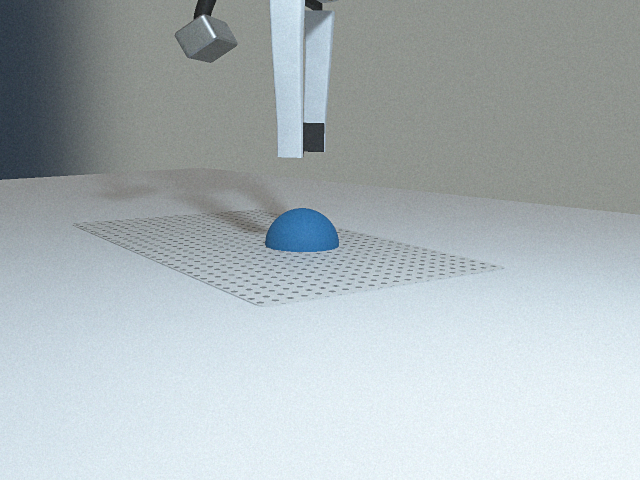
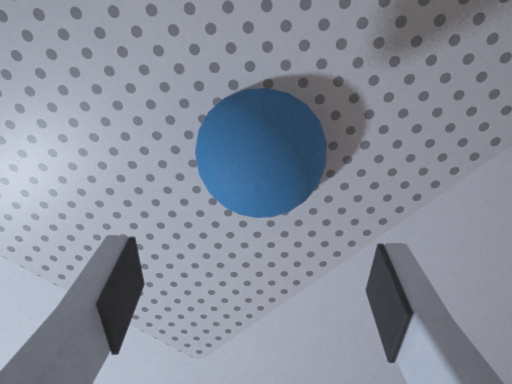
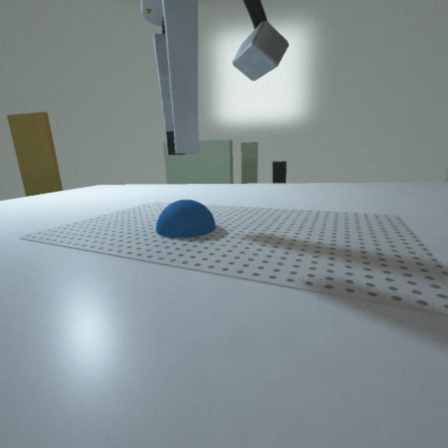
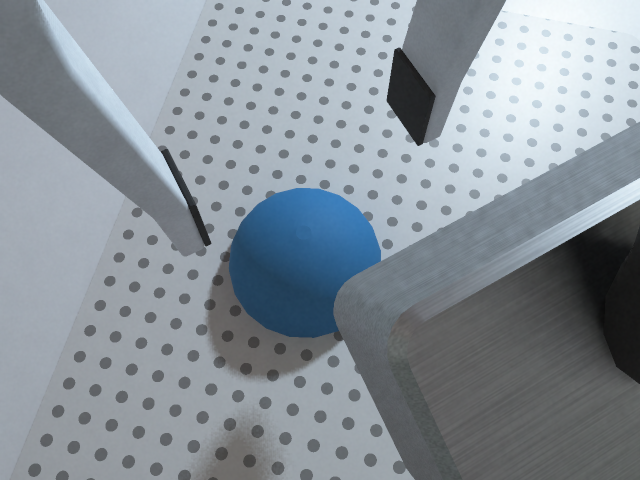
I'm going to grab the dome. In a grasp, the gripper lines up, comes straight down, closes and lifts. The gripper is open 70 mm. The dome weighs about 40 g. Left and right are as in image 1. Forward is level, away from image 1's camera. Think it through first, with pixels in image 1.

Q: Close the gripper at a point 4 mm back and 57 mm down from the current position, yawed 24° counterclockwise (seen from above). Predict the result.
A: Open fingertips: [295, 216] and [309, 228]
Their height above the table: 21 mm
Way in: clear.
The fingers overlap it by 11 mm from their tips.
They meet a corner or a slope.
That's too steep for friction to hold.
Answer: It slips out of the fingers as they lift.
